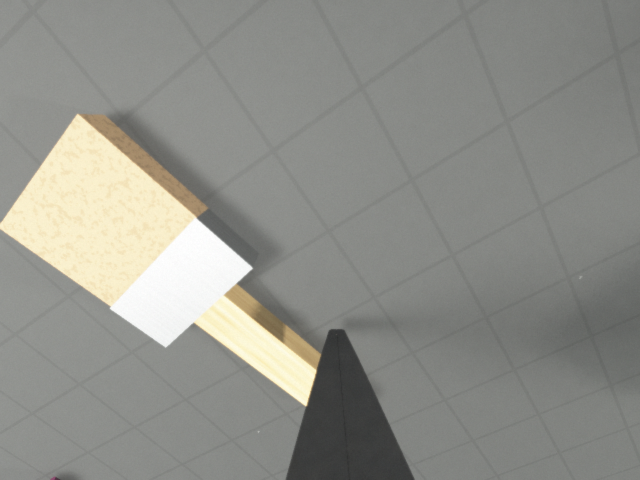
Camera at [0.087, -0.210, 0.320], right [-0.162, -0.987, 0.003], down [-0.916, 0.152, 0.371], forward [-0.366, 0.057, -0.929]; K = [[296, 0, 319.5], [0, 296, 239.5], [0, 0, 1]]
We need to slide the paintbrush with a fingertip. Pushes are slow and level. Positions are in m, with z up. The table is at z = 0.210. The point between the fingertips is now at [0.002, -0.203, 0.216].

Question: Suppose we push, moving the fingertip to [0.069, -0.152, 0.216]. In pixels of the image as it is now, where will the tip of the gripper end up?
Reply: [167, 204]

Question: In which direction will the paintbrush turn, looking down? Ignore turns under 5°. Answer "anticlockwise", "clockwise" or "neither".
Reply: anticlockwise

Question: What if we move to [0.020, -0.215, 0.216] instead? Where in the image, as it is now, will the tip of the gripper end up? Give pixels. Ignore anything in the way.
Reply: [359, 295]

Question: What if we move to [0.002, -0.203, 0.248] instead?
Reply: [341, 396]

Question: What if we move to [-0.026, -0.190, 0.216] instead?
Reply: [317, 386]

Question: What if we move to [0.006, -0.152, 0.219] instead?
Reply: [215, 347]
